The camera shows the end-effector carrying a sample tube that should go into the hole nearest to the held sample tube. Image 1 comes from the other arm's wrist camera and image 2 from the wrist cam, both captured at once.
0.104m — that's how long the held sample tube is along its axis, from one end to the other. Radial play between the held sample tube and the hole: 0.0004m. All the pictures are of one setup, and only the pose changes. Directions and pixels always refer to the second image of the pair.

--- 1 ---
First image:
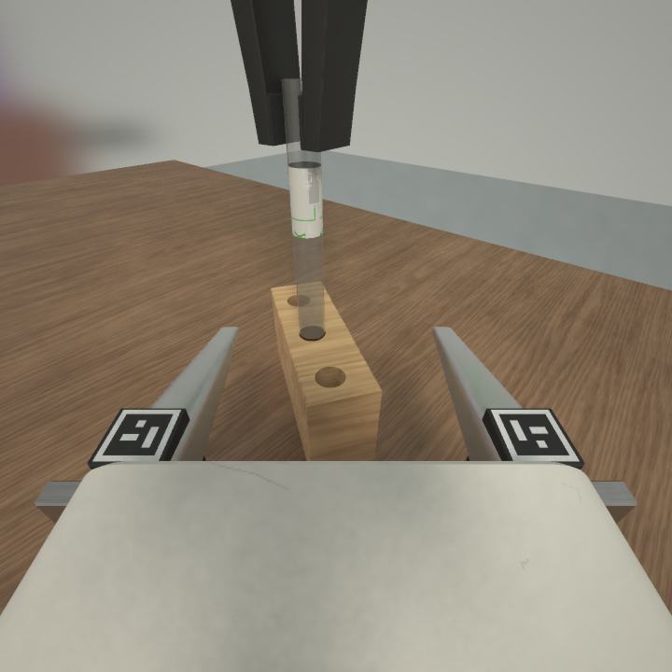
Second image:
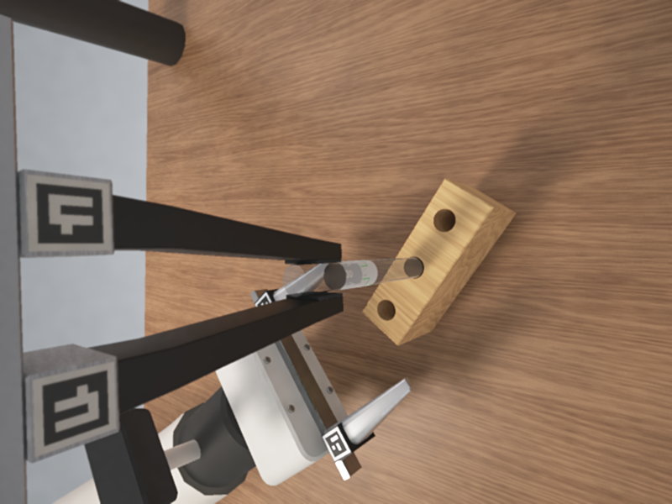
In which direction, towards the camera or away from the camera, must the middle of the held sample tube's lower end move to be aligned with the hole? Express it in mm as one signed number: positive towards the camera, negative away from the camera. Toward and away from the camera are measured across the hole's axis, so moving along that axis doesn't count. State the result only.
0.0
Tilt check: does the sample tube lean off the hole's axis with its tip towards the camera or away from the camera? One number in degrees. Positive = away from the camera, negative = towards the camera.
0

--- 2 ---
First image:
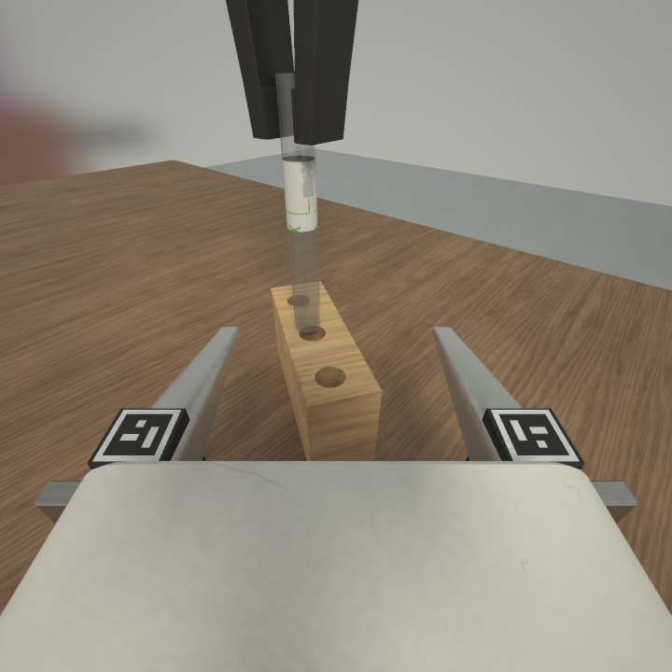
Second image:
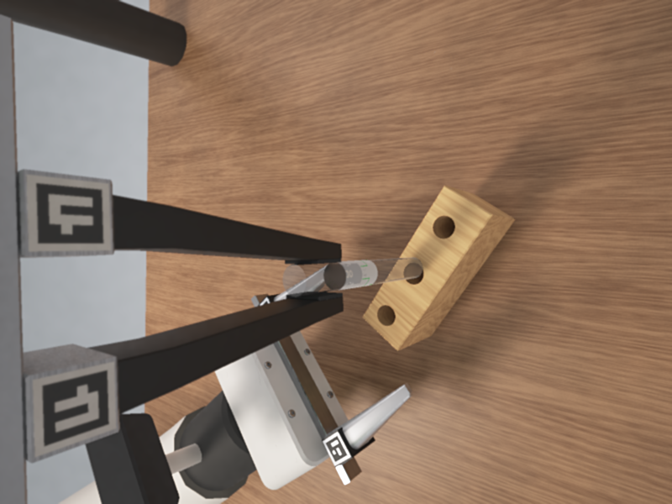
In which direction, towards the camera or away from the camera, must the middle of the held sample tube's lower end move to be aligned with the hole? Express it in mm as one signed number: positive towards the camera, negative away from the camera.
-1.5
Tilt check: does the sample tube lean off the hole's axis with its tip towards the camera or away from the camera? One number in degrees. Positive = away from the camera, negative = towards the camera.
0

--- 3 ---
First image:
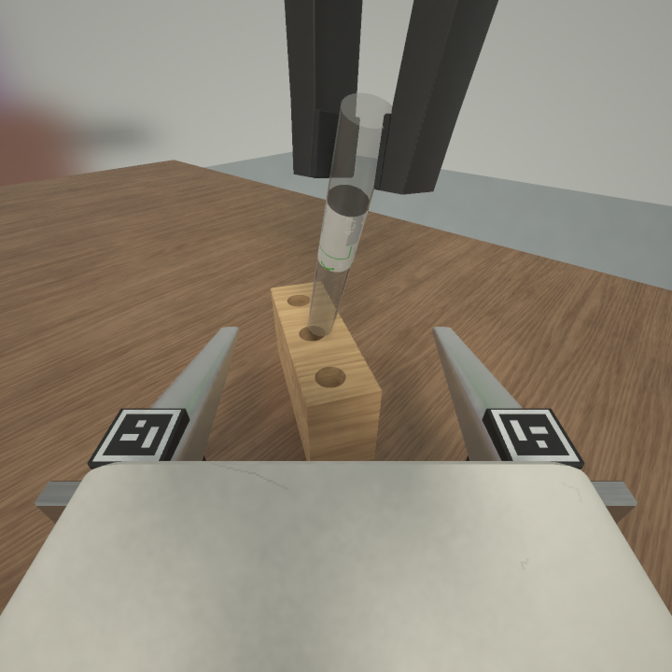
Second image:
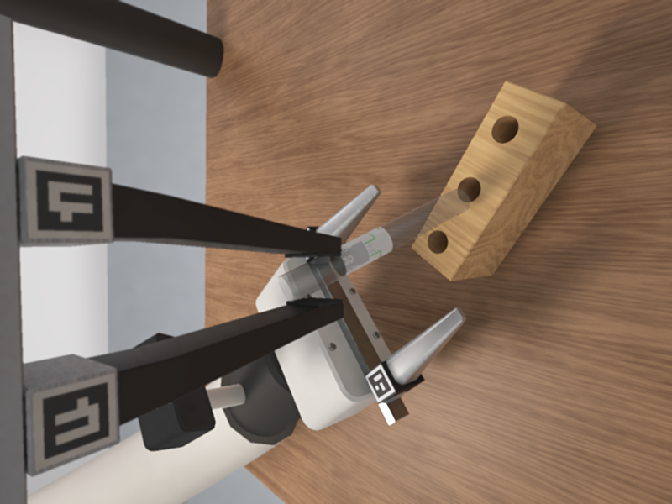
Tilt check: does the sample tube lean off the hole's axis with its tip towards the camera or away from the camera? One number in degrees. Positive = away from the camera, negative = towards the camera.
-11

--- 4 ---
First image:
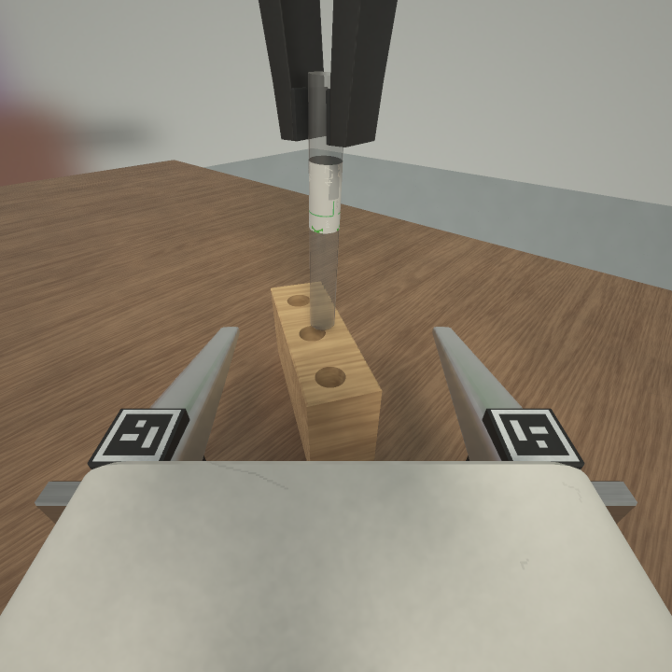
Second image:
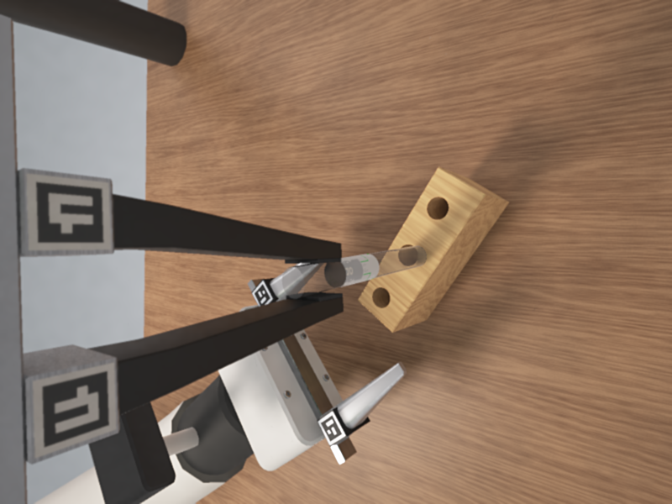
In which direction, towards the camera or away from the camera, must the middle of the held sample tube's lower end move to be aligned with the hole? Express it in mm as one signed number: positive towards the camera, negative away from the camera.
-7.5
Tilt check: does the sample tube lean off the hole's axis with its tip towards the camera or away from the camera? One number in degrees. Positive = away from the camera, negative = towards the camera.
-2

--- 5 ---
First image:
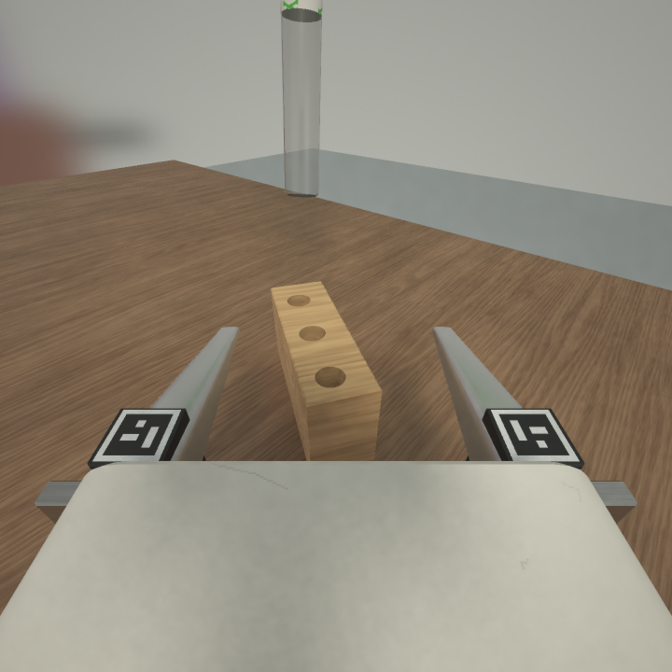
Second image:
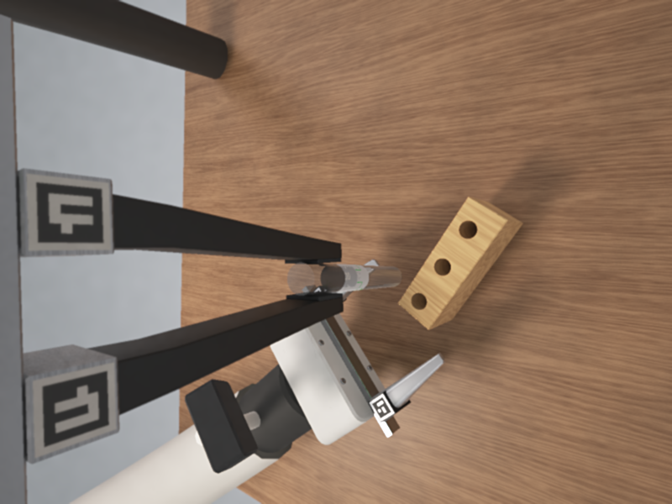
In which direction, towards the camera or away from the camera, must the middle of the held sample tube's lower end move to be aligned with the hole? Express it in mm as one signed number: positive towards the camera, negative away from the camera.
5.7
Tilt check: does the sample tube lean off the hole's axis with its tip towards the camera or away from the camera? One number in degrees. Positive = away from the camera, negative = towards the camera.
9

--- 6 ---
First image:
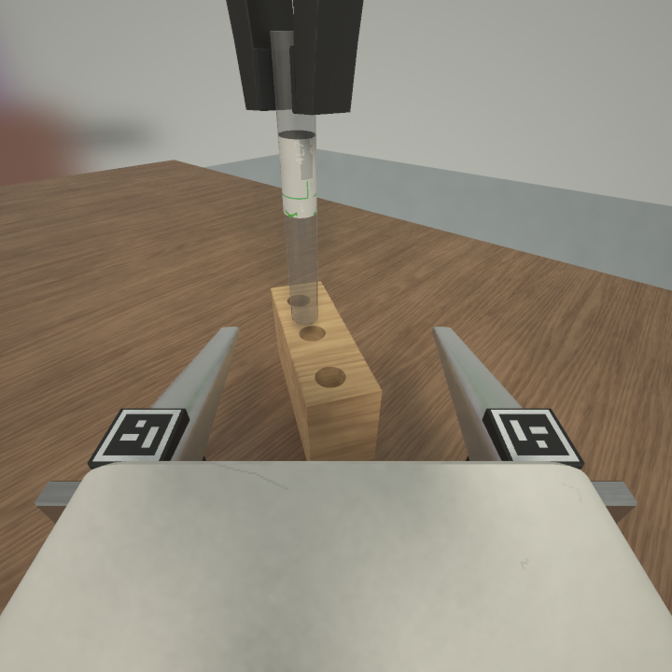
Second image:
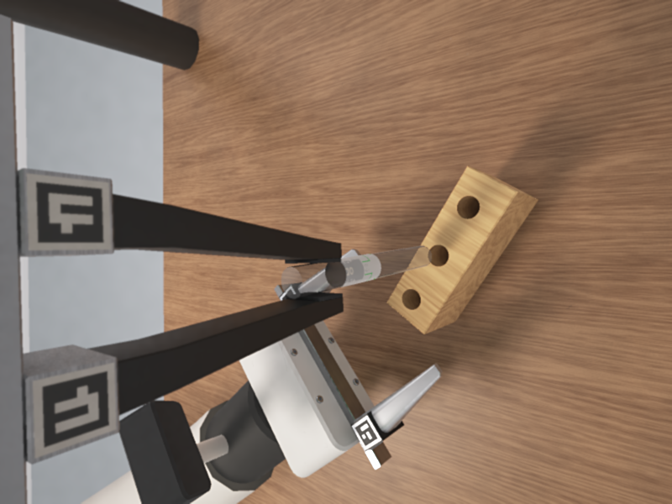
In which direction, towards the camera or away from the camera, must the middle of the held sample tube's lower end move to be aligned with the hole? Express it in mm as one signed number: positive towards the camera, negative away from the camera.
4.4
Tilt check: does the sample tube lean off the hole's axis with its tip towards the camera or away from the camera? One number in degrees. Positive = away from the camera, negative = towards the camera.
-3
